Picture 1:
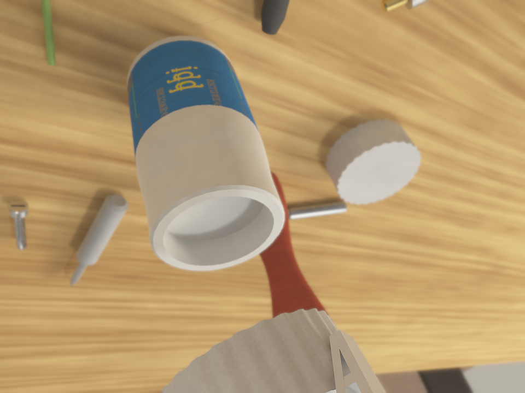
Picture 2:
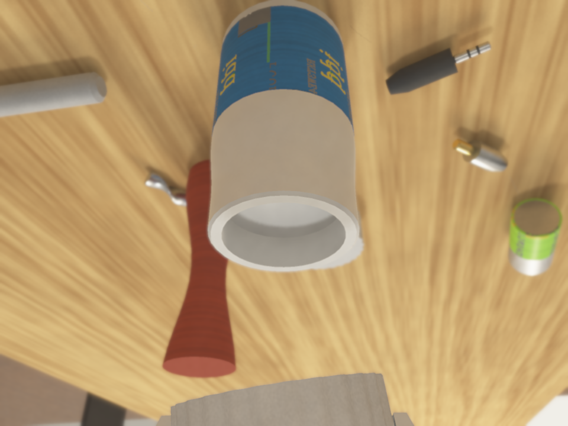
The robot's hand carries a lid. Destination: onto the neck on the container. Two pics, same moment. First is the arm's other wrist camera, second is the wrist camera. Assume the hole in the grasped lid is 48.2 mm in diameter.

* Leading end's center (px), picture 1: (247, 367)
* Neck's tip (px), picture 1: (220, 234)
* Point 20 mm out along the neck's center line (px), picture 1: (233, 284)
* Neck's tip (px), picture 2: (283, 238)
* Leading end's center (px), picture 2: (278, 392)
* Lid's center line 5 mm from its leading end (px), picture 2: (281, 413)
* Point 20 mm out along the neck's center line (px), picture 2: (284, 299)
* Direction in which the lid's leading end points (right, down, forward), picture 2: [-0.14, -0.90, 0.42]
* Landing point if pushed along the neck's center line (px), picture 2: (278, 237)
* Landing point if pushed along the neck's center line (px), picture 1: (216, 236)
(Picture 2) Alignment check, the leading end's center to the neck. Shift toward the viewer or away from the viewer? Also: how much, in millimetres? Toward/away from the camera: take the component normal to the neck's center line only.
1 mm away
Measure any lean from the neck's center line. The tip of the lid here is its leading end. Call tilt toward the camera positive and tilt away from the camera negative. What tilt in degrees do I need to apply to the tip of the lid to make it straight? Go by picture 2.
-9°
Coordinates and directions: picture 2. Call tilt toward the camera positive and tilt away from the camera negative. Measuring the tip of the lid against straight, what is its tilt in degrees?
+9°
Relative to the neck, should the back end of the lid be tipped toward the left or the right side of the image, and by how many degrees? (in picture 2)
Toward the left side, 8 degrees
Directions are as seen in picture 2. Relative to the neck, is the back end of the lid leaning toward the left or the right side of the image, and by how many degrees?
Toward the right side, 8 degrees
